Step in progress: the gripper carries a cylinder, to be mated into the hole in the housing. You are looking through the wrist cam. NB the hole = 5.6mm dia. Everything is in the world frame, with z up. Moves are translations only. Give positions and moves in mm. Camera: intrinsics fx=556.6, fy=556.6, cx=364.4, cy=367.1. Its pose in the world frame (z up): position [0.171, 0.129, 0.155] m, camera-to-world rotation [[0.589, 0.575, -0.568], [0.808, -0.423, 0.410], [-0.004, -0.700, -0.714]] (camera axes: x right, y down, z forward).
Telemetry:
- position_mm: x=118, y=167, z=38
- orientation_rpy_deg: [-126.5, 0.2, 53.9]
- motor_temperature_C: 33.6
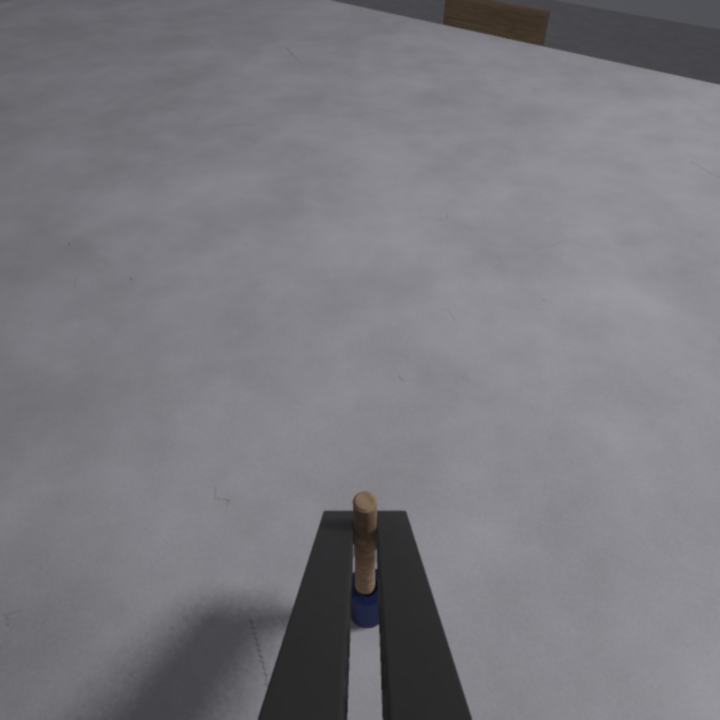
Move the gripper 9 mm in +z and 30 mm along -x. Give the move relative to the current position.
x=-30, y=0, z=9
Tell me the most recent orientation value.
[-126.5, 0.2, 53.9]
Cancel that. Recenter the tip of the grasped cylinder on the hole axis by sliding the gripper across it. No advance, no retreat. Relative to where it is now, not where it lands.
x=0, y=0, z=0
